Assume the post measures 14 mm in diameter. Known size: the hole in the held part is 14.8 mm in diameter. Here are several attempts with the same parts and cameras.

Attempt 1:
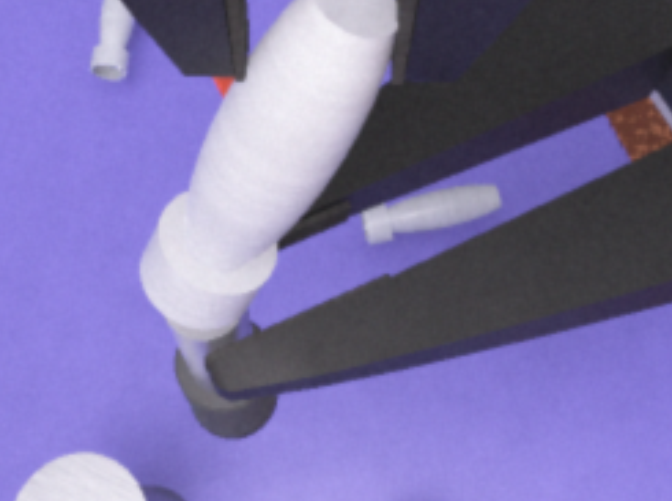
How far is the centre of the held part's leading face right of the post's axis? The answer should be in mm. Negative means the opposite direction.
0.1

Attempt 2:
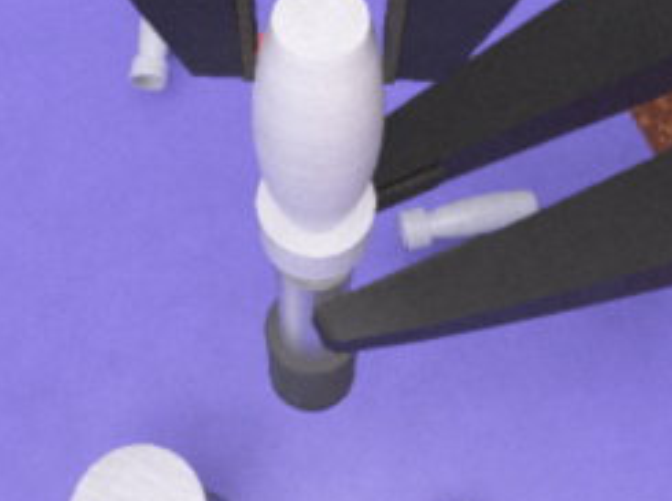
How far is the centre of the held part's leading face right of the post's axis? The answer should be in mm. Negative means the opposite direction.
0.0

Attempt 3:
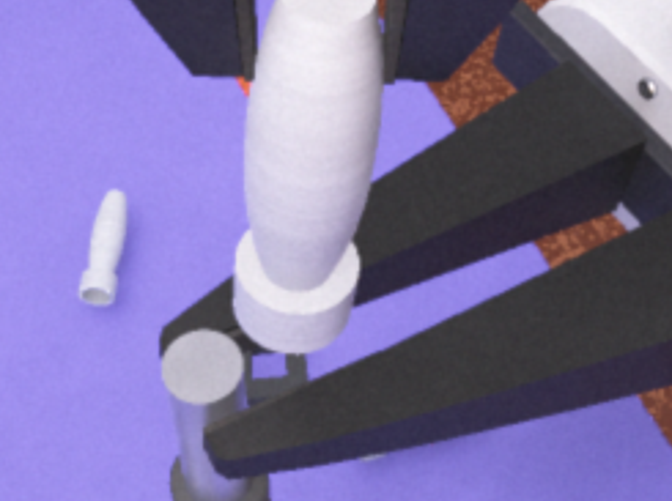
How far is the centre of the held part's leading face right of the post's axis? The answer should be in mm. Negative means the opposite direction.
15.6

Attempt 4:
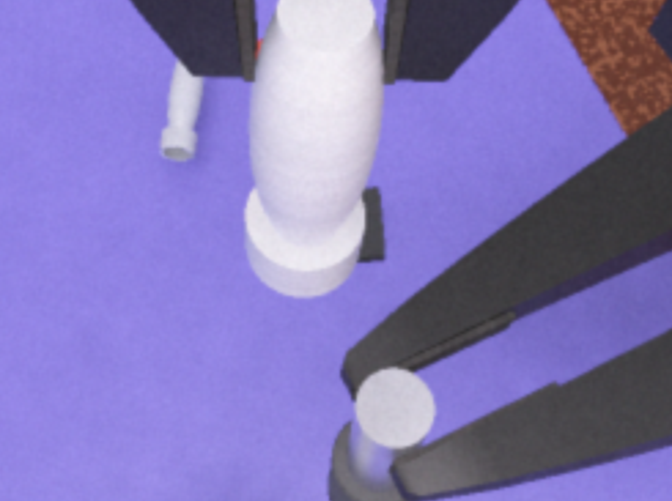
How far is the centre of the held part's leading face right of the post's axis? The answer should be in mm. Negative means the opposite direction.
-19.0

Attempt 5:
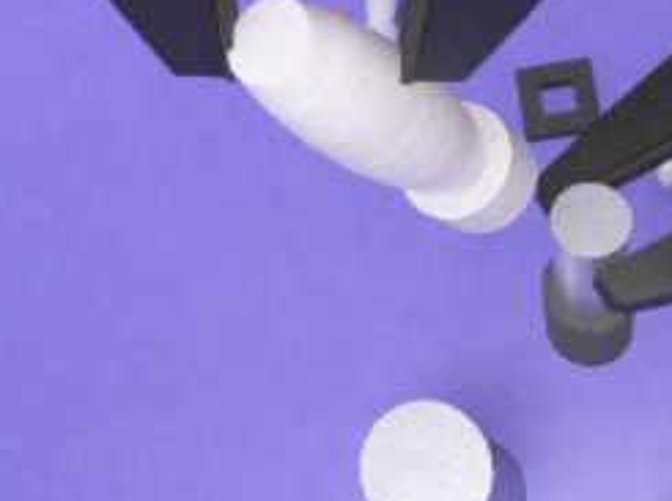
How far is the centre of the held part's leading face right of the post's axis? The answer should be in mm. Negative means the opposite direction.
-17.0

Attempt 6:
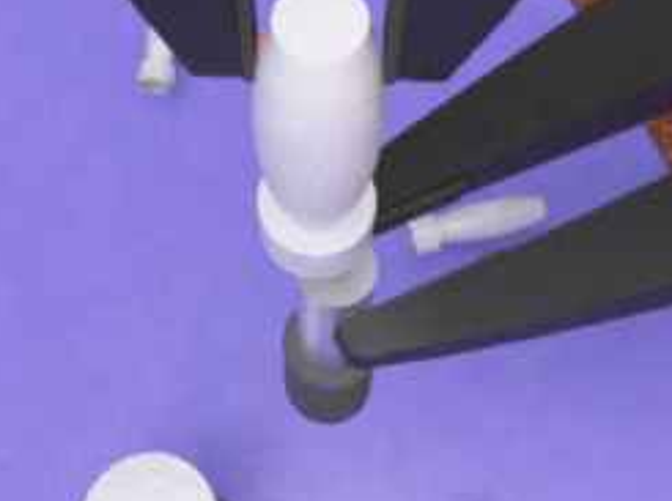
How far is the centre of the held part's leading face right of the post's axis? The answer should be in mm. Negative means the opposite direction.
-3.9

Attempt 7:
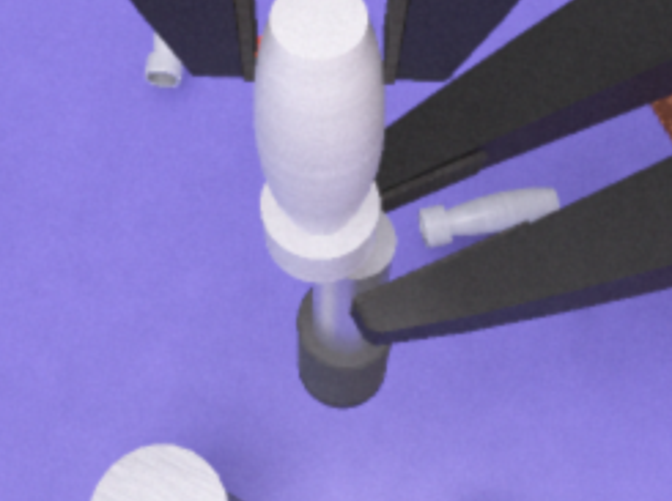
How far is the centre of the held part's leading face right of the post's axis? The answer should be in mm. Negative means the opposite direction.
-5.7
